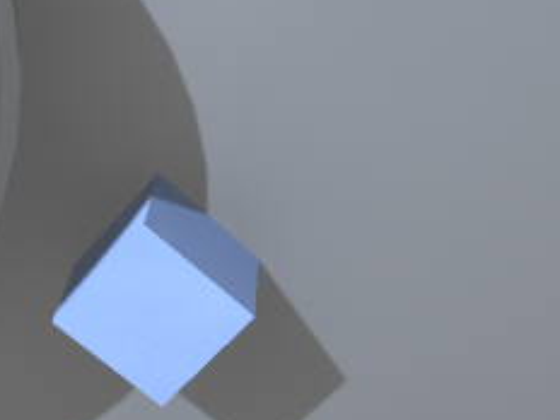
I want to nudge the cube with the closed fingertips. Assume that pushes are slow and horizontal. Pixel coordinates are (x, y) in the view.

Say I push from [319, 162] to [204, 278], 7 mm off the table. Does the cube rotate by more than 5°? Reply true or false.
true
